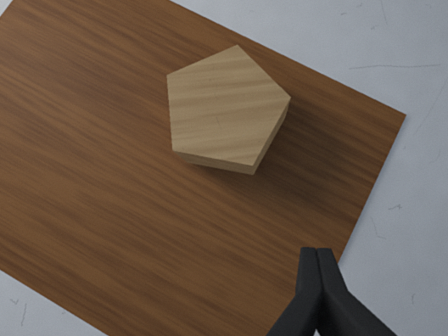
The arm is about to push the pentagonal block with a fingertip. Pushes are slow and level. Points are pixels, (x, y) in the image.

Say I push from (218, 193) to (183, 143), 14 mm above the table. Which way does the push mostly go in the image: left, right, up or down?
up

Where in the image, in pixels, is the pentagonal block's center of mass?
(227, 115)

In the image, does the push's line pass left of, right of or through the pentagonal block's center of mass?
Left of it

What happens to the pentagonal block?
It slides, and turns clockwise by about 25° (seen from above).
